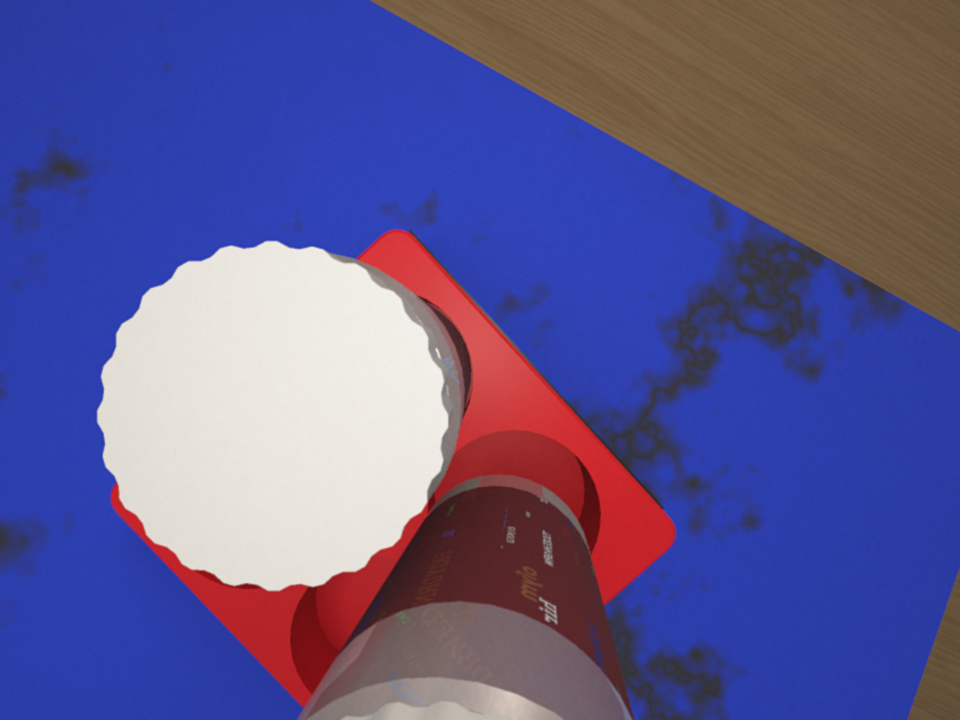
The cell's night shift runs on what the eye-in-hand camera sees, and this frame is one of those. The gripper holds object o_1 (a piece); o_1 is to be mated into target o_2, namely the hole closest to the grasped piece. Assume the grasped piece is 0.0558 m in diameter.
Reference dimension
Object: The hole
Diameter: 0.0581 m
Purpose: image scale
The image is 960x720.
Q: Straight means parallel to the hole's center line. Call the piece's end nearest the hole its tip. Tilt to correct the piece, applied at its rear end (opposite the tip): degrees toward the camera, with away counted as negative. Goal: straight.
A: -2°
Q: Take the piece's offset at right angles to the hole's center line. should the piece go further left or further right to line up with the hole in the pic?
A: further right
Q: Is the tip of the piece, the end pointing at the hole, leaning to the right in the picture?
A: Yes
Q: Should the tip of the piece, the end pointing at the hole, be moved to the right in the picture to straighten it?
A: No
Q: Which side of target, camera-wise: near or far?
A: Far.
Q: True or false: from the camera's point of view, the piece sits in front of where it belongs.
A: False
